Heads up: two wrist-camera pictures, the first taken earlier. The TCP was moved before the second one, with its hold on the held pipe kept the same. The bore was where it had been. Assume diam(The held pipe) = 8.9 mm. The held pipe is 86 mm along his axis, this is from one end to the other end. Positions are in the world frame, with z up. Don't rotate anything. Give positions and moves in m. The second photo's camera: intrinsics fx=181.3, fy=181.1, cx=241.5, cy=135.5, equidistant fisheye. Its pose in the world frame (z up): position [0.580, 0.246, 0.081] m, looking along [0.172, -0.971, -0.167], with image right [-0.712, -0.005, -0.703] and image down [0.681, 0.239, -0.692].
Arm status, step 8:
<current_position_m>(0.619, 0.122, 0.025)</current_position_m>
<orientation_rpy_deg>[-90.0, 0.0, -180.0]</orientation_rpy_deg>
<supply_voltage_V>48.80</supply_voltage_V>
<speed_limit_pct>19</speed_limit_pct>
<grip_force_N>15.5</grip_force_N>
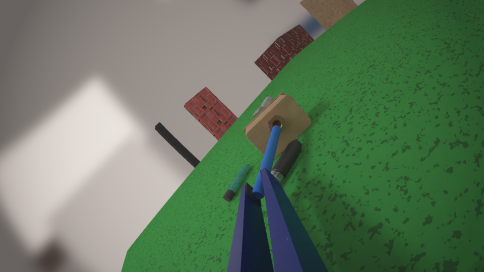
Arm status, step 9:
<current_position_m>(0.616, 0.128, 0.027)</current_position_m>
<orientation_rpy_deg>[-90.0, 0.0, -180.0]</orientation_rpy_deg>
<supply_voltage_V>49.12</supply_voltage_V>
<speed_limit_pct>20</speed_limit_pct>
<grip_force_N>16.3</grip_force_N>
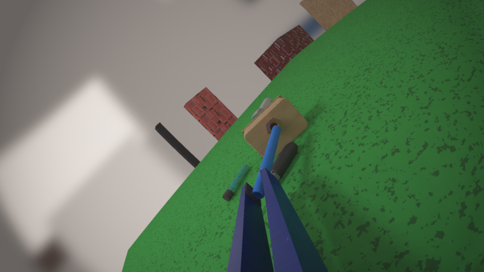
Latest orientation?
[-90.0, 0.0, -180.0]
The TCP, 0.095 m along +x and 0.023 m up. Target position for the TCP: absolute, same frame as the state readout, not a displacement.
(0.711, 0.128, 0.050)
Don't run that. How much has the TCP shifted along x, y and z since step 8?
(-0.003, 0.006, 0.002)
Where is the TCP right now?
(0.616, 0.128, 0.027)
